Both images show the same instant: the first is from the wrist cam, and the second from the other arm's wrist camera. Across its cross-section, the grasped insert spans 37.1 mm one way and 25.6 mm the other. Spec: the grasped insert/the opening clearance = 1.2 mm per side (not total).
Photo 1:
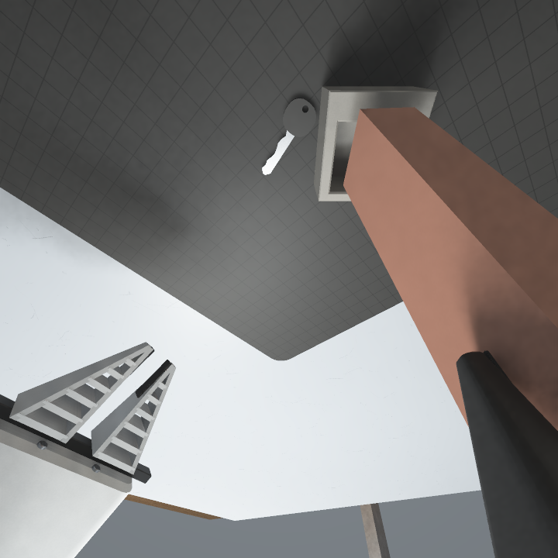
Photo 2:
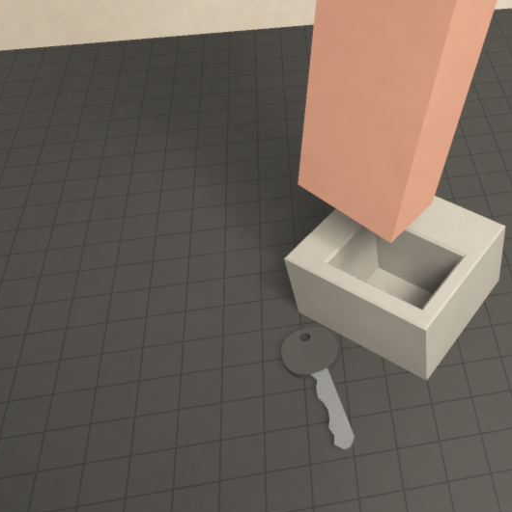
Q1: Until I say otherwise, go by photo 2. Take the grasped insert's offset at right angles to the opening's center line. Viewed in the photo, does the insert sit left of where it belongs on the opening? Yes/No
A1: Yes
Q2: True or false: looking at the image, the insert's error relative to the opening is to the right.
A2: False
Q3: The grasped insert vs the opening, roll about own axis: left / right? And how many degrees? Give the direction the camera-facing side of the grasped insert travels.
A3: 0°
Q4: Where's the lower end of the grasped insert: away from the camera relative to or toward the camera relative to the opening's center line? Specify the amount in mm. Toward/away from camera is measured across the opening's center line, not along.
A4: Away, 8.1 mm
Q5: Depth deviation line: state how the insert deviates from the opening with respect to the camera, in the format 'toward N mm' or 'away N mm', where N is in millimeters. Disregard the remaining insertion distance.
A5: away 8.1 mm
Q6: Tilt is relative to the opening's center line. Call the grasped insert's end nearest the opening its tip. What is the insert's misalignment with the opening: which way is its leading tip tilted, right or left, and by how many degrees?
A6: Left, 13 degrees
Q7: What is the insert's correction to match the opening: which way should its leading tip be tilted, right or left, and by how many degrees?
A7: Right, 13 degrees
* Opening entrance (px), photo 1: [357, 160]
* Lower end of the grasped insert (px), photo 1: [375, 150]
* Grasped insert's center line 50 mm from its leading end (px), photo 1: [422, 209]
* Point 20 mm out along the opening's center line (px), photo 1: [365, 170]
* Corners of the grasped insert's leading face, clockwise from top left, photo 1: [359, 108], [414, 107], [387, 182], [343, 185]
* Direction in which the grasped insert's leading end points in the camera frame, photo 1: [-0.13, -0.77, 0.63]
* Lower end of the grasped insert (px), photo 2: [366, 194]
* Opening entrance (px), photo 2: [395, 257]
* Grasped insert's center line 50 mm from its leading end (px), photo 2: [394, 63]
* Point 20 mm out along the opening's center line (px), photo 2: [392, 218]
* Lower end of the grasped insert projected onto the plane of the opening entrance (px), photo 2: [372, 243]
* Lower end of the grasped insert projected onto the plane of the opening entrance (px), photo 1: [363, 139]
